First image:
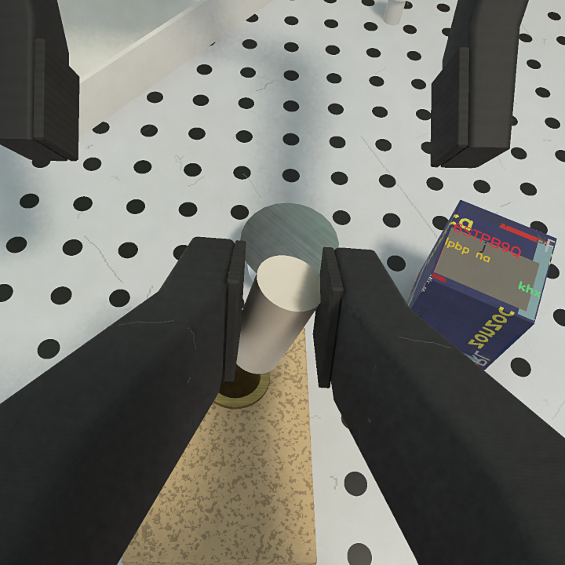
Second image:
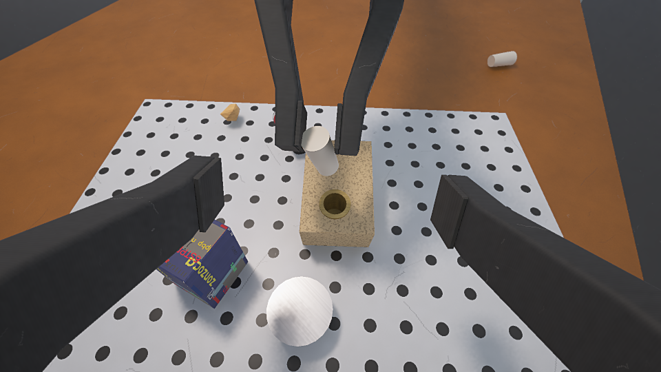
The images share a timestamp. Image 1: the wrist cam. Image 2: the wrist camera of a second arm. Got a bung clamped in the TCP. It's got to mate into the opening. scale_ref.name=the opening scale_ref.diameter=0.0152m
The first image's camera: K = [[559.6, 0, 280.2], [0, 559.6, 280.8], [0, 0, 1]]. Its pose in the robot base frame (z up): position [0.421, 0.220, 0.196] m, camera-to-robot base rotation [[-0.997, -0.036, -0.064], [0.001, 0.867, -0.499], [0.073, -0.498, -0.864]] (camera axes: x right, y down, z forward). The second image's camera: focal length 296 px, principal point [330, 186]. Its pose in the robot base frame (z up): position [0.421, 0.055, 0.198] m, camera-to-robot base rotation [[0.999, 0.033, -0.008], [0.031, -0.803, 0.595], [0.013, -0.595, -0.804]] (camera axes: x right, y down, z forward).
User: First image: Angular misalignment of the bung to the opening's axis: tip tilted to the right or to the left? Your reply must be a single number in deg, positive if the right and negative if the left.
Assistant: -14
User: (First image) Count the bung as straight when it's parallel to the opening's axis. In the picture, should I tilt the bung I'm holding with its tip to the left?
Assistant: No
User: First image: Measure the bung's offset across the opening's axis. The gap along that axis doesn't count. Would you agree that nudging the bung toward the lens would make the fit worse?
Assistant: Yes
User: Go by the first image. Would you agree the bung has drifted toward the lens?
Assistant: Yes
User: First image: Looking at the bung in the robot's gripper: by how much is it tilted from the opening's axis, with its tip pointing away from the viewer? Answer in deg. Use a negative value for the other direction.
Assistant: 0
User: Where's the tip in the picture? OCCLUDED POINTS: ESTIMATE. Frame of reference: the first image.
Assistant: [255, 351]
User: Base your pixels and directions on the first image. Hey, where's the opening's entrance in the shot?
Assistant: [235, 375]
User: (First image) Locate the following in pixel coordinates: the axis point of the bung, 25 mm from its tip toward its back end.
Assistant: [286, 290]
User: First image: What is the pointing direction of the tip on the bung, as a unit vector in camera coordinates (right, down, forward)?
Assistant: [-0.31, 0.61, 0.73]
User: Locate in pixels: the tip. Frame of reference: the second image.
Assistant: [328, 166]
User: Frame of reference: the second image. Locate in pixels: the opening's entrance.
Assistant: [334, 203]
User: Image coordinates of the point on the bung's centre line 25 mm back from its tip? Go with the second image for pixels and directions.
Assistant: [316, 141]
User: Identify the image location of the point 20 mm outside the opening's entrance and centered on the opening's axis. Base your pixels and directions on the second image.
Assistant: [335, 190]
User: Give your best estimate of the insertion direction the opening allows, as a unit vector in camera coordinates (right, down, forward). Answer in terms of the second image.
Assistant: [-0.01, 0.44, 0.90]
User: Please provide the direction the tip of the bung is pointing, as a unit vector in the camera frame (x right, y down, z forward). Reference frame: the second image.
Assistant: [0.23, 0.44, 0.87]
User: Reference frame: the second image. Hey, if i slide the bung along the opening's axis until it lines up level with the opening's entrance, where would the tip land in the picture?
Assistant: [328, 188]
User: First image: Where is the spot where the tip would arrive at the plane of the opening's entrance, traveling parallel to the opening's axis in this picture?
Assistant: [251, 407]
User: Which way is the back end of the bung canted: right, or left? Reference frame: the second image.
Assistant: It's canted left.
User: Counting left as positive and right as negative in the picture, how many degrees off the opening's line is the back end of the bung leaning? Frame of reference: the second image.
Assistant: 14°
